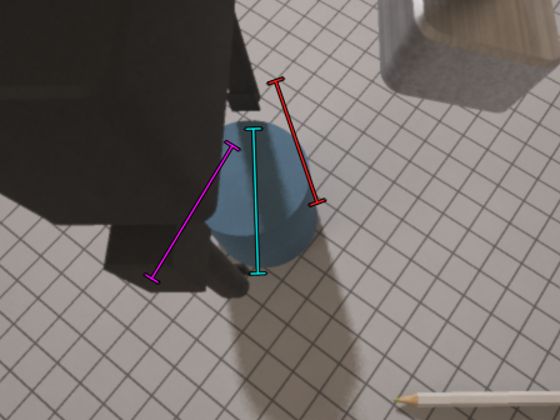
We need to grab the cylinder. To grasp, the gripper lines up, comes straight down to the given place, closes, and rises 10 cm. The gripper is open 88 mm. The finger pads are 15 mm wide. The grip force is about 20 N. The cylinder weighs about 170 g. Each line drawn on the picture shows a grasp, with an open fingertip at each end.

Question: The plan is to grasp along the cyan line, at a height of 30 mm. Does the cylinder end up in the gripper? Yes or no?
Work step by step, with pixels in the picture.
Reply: Open fingertips: (253, 128) and (258, 273)
Way in: clear.
The fingers overlap it by 32 mm from their tips.
Width at the pads: 62 mm
Once gripped, the pads press on it head-on.
Weight: about 170 g
Center of mass: (257, 199), 2 mm horizontally from the middle of where it's gripped
The pads can hold that.
Answer: Yes
